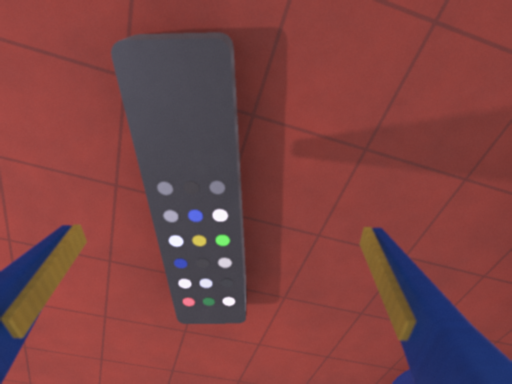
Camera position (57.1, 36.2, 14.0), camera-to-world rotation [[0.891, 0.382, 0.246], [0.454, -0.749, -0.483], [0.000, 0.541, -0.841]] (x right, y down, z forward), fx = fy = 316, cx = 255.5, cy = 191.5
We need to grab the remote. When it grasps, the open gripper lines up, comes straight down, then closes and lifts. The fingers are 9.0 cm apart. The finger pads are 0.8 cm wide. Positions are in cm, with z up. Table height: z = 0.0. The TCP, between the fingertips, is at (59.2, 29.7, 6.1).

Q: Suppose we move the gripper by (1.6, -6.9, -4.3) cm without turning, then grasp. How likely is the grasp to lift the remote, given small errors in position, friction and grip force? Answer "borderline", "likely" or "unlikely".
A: borderline
